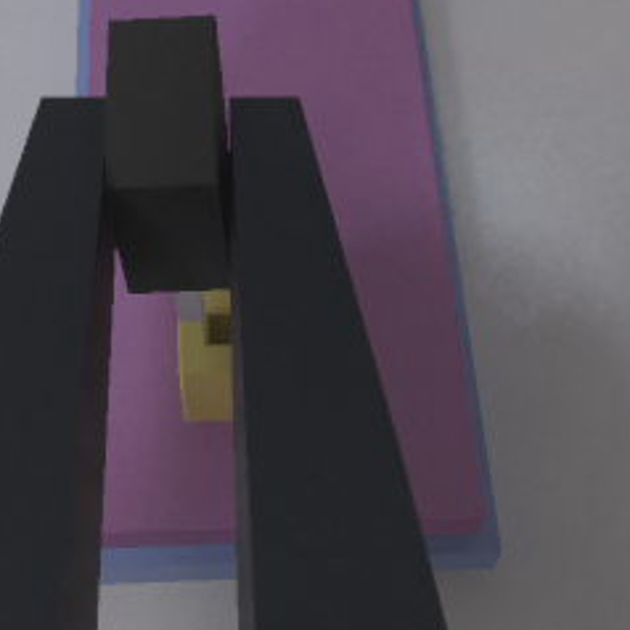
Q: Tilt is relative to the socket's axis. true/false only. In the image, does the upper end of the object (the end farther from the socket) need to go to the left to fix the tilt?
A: false

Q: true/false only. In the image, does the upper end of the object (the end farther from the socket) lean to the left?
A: true

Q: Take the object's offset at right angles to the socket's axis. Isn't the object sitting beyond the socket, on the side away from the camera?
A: No

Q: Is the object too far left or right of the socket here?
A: left
